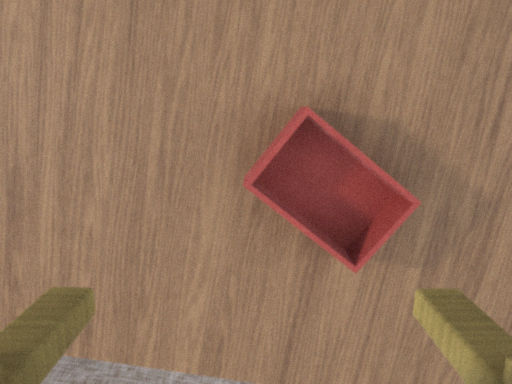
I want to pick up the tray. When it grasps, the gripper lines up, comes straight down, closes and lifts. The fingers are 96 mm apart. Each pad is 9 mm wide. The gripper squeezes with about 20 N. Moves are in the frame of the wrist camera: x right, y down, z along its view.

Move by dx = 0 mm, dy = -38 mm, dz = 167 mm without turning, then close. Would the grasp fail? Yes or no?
No

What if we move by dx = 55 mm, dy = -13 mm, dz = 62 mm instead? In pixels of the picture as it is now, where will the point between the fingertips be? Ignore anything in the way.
(372, 234)

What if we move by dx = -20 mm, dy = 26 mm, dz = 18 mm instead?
(198, 362)

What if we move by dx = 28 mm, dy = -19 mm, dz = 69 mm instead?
(313, 221)

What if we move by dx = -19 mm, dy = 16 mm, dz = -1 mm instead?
(190, 355)

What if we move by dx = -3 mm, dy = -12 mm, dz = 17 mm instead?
(246, 254)

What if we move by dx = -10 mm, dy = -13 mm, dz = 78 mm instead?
(235, 230)

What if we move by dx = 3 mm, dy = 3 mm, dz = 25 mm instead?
(262, 291)
